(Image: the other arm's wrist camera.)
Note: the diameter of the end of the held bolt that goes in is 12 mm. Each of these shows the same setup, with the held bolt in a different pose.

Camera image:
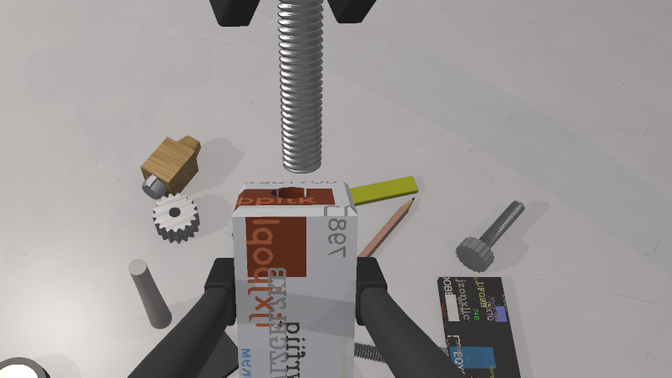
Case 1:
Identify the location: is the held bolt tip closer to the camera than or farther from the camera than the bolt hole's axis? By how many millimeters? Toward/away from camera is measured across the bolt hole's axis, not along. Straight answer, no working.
farther, 3.3 mm
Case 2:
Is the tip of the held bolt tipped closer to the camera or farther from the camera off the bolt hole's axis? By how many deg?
farther, 16 deg
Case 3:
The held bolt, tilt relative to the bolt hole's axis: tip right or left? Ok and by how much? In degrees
right, 1 deg
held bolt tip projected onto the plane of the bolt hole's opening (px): (302, 189)
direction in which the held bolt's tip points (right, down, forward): [0.03, 0.82, 0.58]
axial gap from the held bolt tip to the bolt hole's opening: 7.8 mm

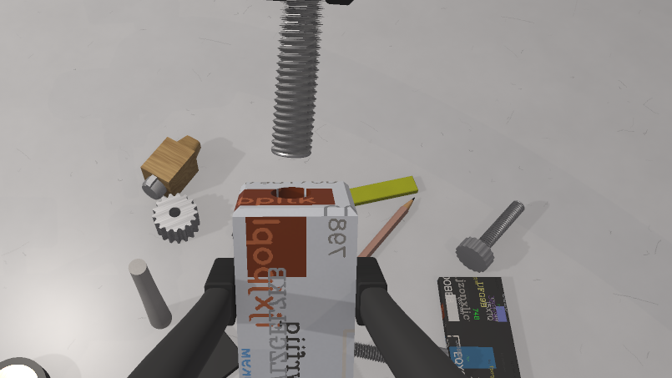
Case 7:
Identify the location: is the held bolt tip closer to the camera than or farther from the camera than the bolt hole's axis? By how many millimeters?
closer, 3.0 mm
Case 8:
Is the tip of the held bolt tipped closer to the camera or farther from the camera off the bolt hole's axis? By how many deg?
farther, 2 deg
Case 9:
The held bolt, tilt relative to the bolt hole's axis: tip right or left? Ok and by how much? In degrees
left, 5 deg
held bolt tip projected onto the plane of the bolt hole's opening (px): (291, 195)
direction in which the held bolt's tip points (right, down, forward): [-0.07, 0.93, 0.36]
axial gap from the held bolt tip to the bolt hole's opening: 12.7 mm

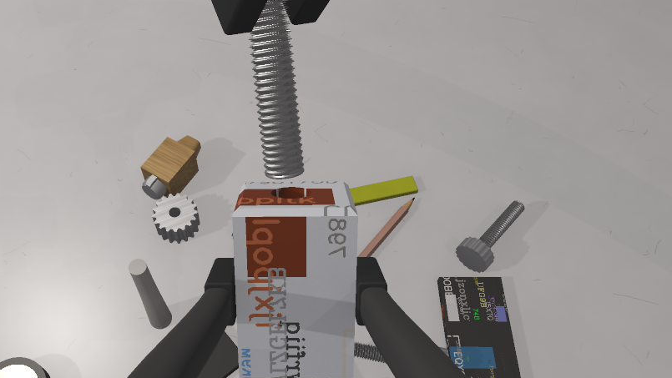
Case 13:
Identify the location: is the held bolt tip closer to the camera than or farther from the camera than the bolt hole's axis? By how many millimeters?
closer, 1.2 mm
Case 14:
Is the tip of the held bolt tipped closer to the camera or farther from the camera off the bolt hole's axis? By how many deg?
farther, 2 deg
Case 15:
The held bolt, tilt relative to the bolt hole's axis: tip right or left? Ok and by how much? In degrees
right, 5 deg
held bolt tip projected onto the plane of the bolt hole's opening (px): (285, 193)
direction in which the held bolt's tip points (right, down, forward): [0.11, 0.92, 0.37]
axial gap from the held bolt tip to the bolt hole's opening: 6.2 mm

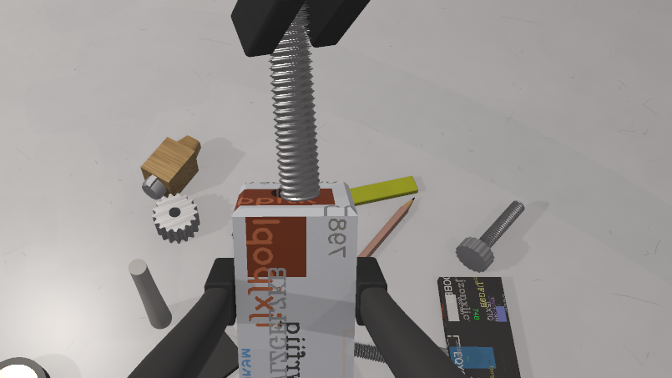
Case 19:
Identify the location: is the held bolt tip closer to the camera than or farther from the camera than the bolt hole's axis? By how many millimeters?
closer, 4.9 mm
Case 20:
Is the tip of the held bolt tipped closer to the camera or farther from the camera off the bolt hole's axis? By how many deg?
farther, 2 deg
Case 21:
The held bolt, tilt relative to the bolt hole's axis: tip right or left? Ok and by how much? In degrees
right, 4 deg
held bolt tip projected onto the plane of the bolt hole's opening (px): (300, 197)
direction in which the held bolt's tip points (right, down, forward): [0.08, 0.93, 0.36]
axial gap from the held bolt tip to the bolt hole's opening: 0.6 mm

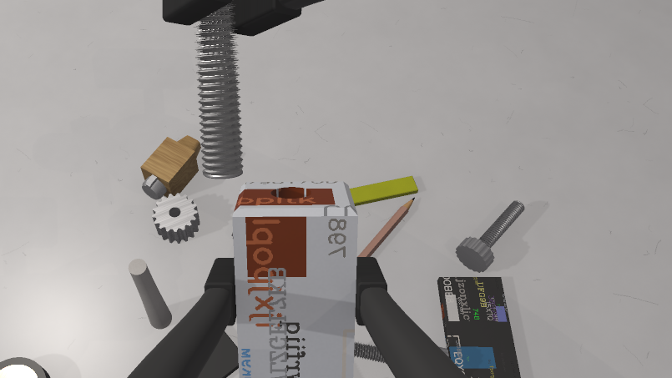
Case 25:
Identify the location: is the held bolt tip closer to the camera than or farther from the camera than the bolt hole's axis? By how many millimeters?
closer, 3.8 mm
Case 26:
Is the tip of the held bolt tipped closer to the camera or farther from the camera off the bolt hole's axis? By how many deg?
0 deg
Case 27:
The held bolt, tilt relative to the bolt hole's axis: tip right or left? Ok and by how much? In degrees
0 deg
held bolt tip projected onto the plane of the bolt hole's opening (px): (224, 198)
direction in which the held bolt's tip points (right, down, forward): [0.02, 0.95, 0.33]
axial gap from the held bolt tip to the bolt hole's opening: 7.1 mm

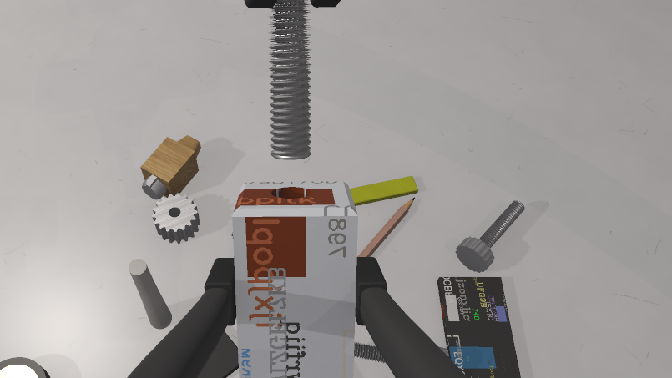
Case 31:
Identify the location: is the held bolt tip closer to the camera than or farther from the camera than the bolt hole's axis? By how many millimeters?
0.0 mm
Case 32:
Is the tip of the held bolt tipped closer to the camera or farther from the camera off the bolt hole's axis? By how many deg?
0 deg
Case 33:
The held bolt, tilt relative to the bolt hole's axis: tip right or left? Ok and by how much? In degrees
0 deg
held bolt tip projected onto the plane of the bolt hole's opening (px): (291, 192)
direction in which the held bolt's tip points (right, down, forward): [0.02, 0.94, 0.33]
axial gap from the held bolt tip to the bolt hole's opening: 11.3 mm

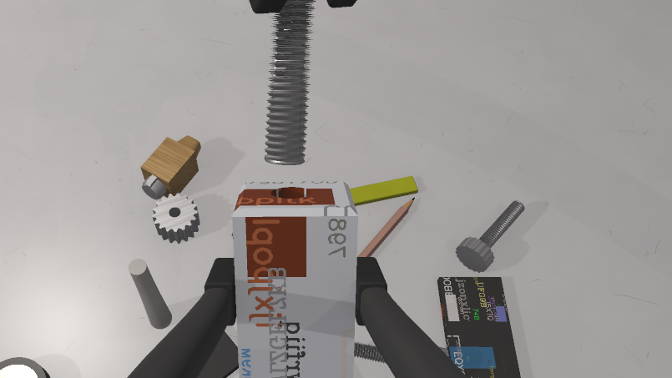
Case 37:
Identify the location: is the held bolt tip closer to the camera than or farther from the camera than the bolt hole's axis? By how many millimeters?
closer, 4.6 mm
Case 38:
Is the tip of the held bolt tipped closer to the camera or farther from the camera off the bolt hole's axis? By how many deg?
closer, 2 deg
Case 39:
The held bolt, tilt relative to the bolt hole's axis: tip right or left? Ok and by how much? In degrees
left, 4 deg
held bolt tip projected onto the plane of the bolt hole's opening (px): (284, 197)
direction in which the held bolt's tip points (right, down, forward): [-0.06, 0.95, 0.29]
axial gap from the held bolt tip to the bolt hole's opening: 10.6 mm

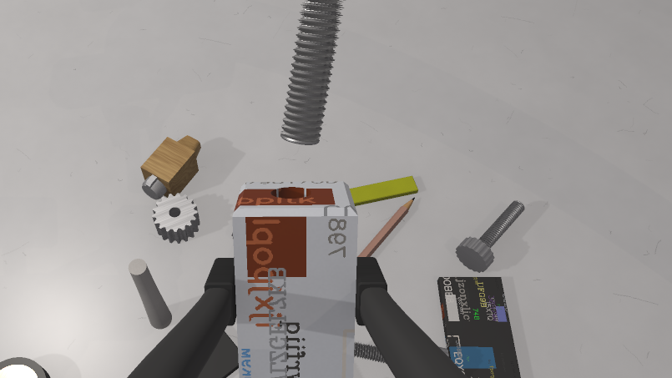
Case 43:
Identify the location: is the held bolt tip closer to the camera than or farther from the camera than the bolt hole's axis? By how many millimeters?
farther, 1.3 mm
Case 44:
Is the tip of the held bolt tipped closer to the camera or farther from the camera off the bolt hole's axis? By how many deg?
farther, 4 deg
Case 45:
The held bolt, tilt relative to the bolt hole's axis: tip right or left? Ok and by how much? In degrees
left, 10 deg
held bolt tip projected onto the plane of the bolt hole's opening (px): (299, 191)
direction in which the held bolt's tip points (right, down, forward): [-0.15, 0.91, 0.39]
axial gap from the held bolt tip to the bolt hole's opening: 15.8 mm
